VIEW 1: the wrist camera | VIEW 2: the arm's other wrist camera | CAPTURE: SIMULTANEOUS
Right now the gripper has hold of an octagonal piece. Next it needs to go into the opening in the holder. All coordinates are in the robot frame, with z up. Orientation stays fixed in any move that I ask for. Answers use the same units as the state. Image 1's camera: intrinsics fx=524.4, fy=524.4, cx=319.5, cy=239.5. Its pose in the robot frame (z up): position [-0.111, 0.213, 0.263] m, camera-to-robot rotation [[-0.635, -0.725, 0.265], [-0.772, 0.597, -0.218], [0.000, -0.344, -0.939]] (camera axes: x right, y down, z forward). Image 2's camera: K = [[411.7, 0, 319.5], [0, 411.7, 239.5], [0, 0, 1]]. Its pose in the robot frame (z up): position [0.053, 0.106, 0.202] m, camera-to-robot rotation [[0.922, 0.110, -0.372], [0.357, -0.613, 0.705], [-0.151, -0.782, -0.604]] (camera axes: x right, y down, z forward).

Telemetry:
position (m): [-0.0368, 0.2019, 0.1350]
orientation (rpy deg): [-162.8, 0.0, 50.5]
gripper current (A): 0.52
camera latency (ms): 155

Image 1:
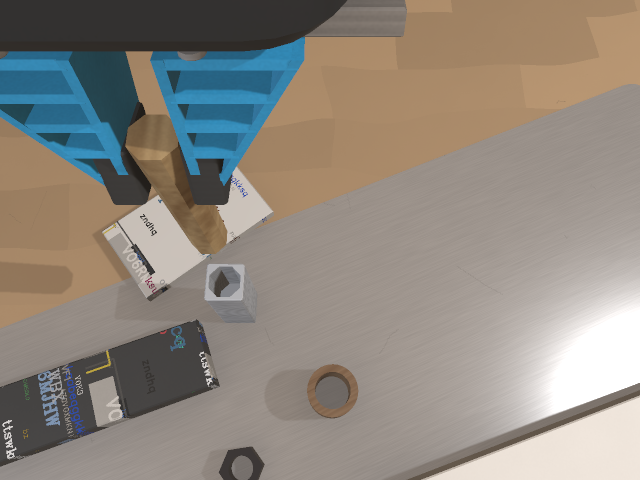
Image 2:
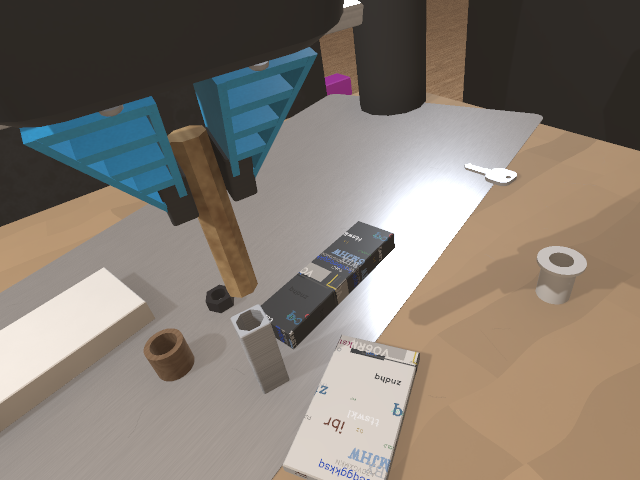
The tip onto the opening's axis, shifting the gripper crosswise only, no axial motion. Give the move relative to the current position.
[-0.0070, 0.0045, 0.0000]
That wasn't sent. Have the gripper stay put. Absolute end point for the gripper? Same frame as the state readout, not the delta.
[-0.0368, 0.2019, 0.1350]
